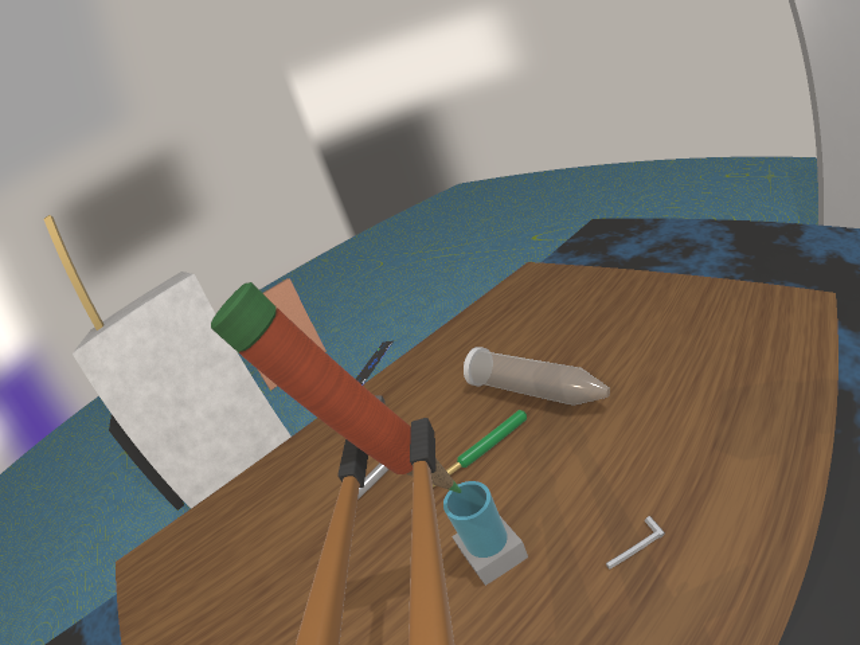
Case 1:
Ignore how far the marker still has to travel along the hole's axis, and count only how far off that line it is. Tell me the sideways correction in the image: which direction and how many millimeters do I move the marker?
Right, 1 mm

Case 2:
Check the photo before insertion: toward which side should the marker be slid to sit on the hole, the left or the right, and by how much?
The right, 1 mm

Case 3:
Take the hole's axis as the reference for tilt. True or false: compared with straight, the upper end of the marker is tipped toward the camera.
True

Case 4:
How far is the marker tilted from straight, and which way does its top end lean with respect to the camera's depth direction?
3 degrees, top end toward the camera

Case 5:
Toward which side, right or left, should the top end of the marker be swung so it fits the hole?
right
